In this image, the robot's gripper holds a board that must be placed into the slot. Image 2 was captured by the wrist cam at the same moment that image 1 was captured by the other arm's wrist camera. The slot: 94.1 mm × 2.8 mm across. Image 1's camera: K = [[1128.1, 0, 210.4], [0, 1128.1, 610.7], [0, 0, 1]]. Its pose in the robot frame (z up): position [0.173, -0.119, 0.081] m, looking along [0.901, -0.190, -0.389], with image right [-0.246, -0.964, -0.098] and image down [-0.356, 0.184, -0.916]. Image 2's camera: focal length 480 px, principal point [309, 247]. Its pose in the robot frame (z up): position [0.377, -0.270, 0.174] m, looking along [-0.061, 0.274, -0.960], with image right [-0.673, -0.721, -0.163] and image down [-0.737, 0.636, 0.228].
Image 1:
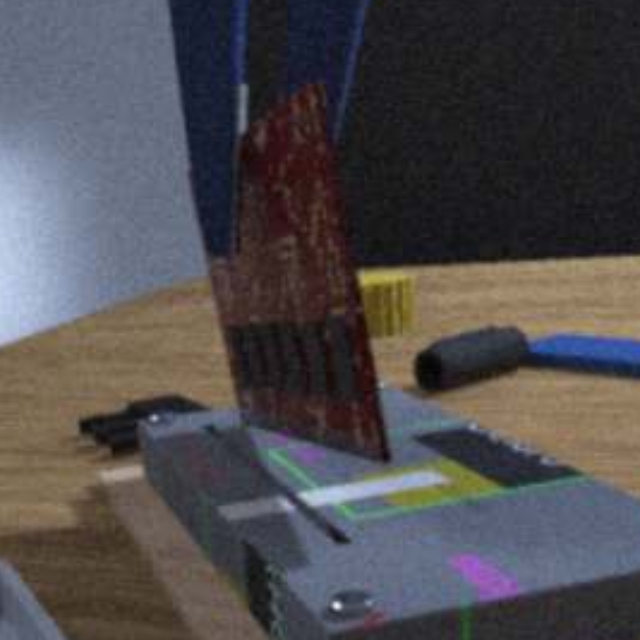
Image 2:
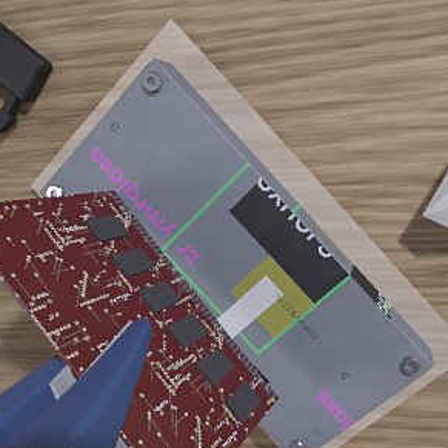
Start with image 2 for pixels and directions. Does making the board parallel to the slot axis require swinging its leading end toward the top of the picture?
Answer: yes

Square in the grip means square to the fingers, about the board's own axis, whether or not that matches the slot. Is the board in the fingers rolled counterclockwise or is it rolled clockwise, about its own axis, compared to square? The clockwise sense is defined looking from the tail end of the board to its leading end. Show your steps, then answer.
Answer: Across its leading end, its midline runs from [117, 196] to [273, 393]
Square in the fingers, that would run from [159, 169] to [226, 410]
So it's rolled about 27° counterclockwise
=> counterclockwise

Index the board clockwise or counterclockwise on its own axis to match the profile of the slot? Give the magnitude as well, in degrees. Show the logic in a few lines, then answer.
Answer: Across its leading end, its midline runs from [117, 196] to [273, 393]
Matched to the slot, that would run from [116, 197] to [274, 392]
So it's rolled about 0°
=> 0 degrees

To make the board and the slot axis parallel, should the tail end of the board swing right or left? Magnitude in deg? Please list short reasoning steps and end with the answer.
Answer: Leading end at [193, 293]
50 mm back along its center line: [85, 346]
If it were straight, that would be at [114, 357]
The difference has a component of 30.3 px left
At about 3.67 px/mm, that's 30.3 / 3.67 = 8.3 mm
Its tail end leans asin(8.3 / 50) = 10° that way, so its leading end points right
=> right, 10 degrees

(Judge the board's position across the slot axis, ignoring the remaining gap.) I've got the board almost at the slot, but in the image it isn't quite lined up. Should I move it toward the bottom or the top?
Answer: bottom

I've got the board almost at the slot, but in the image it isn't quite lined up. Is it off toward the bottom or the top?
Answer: top
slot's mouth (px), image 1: [263, 473]
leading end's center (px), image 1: [302, 439]
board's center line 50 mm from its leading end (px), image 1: [248, 176]
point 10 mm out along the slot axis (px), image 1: [259, 424]
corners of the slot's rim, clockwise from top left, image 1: [202, 427], [213, 425], [351, 540], [335, 543]
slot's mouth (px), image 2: [180, 292]
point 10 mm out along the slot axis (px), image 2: [168, 301]
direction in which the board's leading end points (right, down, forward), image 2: [0.32, -0.18, 0.93]
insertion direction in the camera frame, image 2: [0.16, -0.23, 0.96]
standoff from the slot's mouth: 6.7 mm
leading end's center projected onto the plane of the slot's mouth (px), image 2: [201, 287]
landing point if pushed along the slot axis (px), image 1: [304, 472]

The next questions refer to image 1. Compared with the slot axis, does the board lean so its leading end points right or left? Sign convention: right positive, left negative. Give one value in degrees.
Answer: 7
